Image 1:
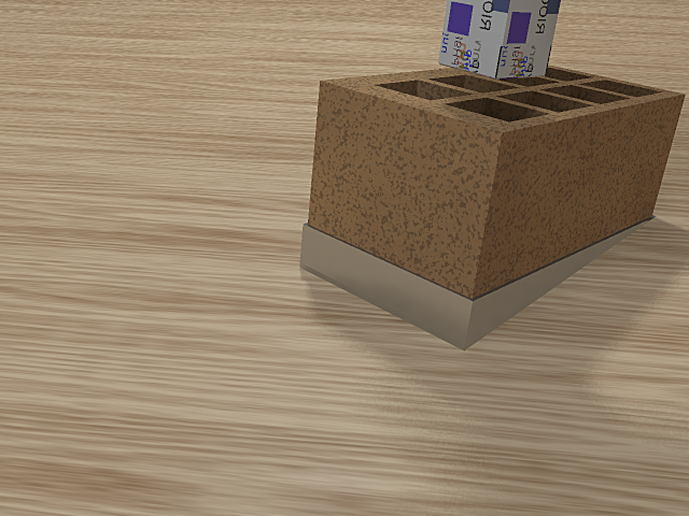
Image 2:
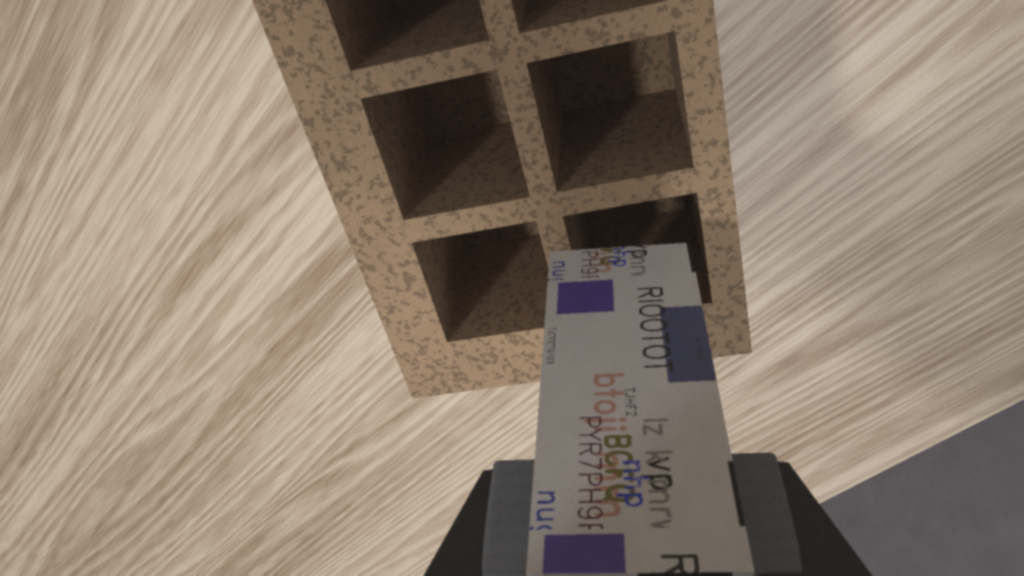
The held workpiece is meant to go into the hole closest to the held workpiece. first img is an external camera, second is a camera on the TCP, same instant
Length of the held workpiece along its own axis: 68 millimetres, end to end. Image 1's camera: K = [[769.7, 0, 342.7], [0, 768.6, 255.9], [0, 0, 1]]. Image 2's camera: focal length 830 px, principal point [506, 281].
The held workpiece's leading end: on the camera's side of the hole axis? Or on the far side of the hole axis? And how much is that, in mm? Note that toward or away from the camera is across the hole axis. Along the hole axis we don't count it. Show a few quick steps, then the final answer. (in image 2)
Image 2: tip at [622, 302], hole at [639, 260]
Image 1: tip at [491, 70], hole at [497, 108]
Let g be the gap along the axis, d the offset away from image 2's camera, and s the offset to the right in image 2
s ≈ -3.8 mm
In image 2 it looks 7.2 mm out along the axis: 0.54 g + 0.84 d + 0.02 s = 7.2
In image 1 it looks 11.5 mm out along the axis: 0.98 g - 0.16 d - 0.12 s = 11.5
Solving: g = 11.5 mm, d = 1.3 mm
=> far side, 1.3 mm

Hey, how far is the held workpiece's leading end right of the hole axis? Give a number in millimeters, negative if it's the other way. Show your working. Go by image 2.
Tip at [622, 302], hole at [639, 260]
Gap along the axis ≈ 11.5 mm
Pushed straight in, it lands at [620, 268]
Its miss has a component of 19.7 px left
Scale that way ≈ 5.25 px/mm
Offset = 19.7 / 5.25 = 3.8 mm
=> -3.8

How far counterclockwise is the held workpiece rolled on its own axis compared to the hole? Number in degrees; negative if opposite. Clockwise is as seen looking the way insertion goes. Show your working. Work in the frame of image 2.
Across its tip, its midline runs from [559, 305] to [686, 298]
Matched to the hole, that would run from [560, 311] to [686, 292]
So it's rolled about 7° clockwise
=> -7

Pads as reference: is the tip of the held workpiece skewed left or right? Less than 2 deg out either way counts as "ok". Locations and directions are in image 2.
ok
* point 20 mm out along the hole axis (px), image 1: [508, 45]
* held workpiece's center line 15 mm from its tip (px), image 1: [500, 21]
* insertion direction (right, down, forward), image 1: [-0.10, 0.91, 0.40]
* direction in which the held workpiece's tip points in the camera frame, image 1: [-0.10, 0.91, 0.40]
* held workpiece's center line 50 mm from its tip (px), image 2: [635, 519]
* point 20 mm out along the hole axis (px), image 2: [645, 322]
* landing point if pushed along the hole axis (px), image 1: [485, 106]

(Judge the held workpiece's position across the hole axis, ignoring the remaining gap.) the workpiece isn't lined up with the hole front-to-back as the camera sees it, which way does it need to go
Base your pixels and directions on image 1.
forward, toward the camera

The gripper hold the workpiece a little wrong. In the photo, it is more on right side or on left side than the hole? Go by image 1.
Left side
